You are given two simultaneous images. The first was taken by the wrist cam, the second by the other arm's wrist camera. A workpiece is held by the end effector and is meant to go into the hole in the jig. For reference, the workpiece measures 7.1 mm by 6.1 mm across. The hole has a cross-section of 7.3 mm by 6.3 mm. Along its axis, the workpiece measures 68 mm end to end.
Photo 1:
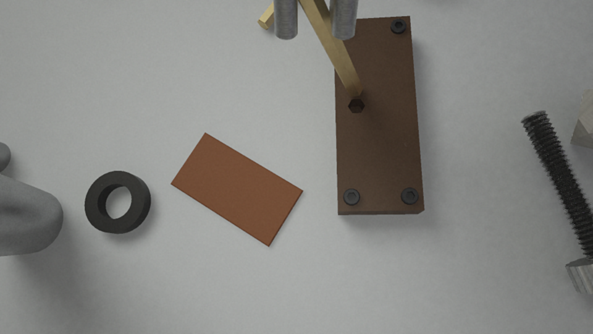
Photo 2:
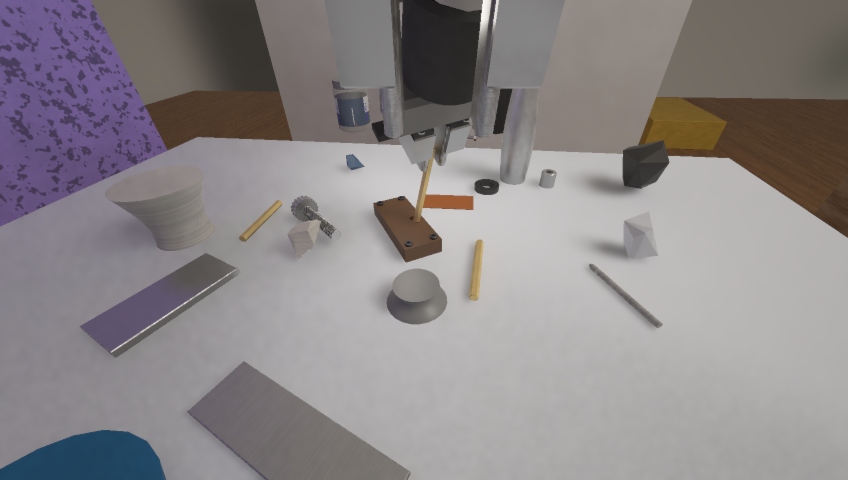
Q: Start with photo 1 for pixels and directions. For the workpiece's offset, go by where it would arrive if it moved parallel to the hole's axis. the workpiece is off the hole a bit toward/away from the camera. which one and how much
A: away, 6.8 mm
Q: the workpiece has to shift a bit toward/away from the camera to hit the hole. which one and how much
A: toward, 6.8 mm
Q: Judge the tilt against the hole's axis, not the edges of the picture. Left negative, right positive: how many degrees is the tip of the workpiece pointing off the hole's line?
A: 14°
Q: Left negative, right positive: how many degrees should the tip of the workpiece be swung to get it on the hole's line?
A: -14°
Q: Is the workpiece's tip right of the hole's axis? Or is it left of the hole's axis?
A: Left
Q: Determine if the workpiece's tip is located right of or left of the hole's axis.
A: Left
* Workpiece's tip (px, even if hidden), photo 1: (355, 89)
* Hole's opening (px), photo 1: (356, 106)
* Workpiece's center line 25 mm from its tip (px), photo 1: (341, 62)
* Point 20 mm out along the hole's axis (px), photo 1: (359, 85)
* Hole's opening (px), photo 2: (413, 218)
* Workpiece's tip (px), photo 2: (416, 220)
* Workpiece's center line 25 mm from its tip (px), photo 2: (421, 195)
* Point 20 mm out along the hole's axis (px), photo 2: (412, 199)
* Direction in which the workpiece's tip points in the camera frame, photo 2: [-0.20, 0.84, 0.50]
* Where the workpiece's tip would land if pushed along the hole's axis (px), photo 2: (416, 221)
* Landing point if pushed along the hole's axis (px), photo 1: (355, 90)
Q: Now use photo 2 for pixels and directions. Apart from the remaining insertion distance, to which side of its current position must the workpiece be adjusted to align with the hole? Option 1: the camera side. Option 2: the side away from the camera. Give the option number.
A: 2
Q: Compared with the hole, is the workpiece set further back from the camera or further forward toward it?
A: Further forward
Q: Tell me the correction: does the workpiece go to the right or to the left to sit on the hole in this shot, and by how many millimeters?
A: To the left, 2.9 millimeters
